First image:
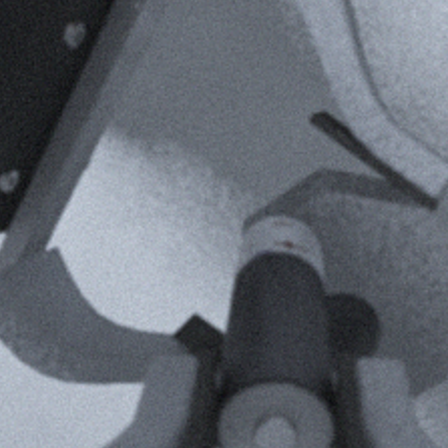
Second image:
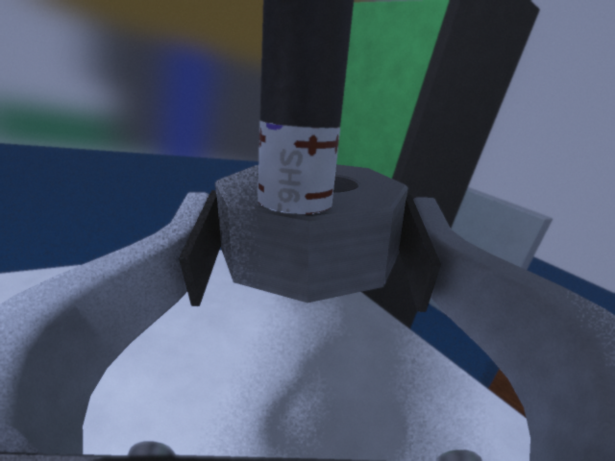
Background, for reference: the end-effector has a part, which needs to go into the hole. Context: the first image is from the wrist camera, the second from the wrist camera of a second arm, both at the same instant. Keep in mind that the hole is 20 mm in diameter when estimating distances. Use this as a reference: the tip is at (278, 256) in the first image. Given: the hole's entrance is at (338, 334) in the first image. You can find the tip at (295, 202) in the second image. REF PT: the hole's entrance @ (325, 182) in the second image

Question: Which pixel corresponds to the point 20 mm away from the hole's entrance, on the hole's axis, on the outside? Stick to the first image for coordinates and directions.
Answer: (344, 374)
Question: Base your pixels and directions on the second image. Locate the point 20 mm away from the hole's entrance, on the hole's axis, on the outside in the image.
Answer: (328, 113)
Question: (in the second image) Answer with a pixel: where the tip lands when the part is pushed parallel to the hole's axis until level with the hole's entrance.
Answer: (295, 205)
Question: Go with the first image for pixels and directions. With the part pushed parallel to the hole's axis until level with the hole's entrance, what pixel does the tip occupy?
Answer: (279, 255)
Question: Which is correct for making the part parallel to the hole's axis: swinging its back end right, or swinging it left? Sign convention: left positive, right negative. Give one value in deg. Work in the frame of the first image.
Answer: 0
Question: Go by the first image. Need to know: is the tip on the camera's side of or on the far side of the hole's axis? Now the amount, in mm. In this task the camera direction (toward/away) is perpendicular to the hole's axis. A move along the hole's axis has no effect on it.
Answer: camera's side, 20 mm
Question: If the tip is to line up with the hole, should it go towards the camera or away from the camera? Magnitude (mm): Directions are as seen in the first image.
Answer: away, 20 mm
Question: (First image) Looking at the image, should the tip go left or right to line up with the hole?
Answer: right
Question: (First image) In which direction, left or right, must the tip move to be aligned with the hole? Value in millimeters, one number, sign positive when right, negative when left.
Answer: 12
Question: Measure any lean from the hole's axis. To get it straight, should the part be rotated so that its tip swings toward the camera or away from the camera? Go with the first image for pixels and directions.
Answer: Away from the camera
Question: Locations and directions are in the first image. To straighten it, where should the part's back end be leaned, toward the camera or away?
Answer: It should be leaned toward the camera.
